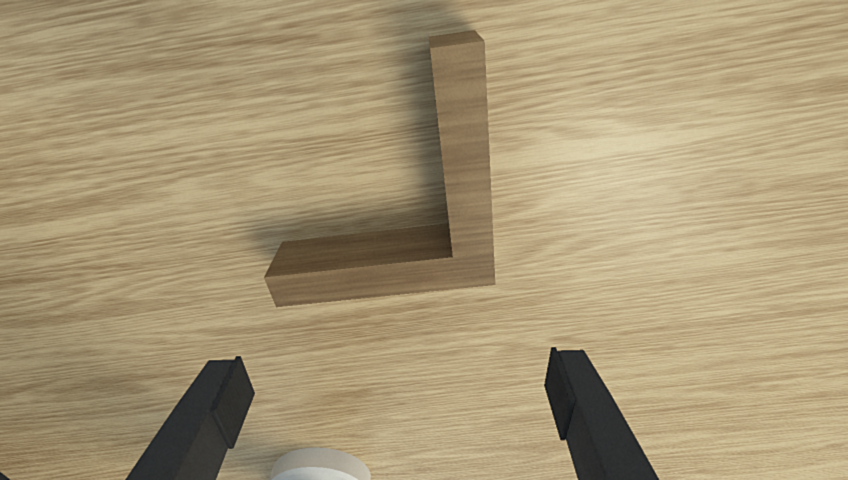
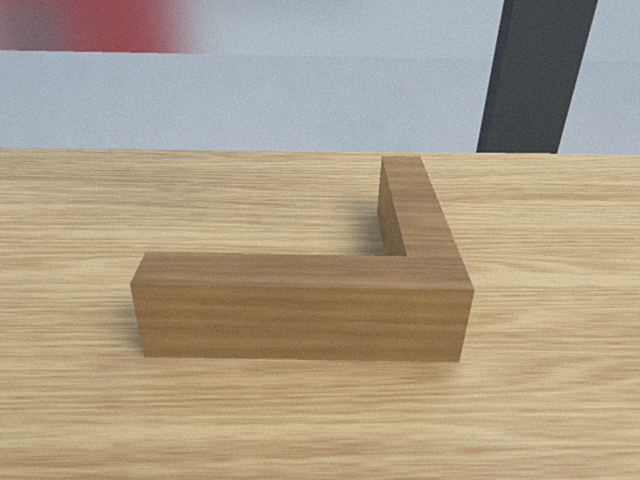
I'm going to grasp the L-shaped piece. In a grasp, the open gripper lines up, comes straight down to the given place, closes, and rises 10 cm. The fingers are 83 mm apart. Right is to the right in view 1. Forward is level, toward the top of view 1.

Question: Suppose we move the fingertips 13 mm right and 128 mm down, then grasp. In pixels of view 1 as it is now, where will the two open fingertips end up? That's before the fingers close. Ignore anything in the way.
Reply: [355, 181] and [510, 176]

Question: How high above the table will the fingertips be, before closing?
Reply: 4 mm

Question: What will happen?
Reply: It's held firmly, and lifts cleanly.

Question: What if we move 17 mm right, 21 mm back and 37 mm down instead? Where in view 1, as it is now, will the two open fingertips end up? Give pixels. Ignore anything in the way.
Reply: [339, 332] and [557, 326]
